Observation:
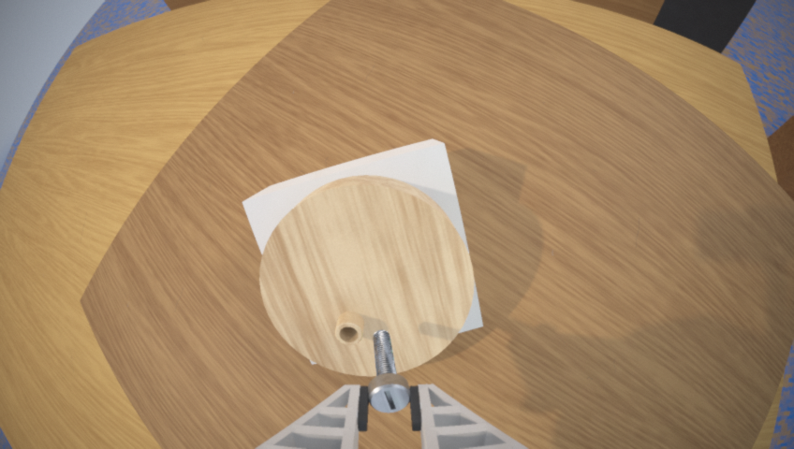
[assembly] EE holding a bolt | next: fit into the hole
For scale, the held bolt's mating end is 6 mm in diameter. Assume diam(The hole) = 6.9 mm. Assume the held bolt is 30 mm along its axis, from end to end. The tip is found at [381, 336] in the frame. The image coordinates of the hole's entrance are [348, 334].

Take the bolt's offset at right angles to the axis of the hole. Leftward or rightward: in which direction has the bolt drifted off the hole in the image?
Rightward
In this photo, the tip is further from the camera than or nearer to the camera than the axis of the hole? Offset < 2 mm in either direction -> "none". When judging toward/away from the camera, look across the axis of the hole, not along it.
Nearer
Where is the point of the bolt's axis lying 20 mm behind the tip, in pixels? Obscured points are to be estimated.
[386, 375]
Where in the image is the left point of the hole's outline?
[339, 333]
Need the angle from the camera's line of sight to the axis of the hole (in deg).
36°
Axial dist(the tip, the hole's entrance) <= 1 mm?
No
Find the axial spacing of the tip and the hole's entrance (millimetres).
5 mm
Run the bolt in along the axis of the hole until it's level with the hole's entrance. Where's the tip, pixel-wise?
[381, 328]
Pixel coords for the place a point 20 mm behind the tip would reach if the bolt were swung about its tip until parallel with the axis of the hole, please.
[380, 375]
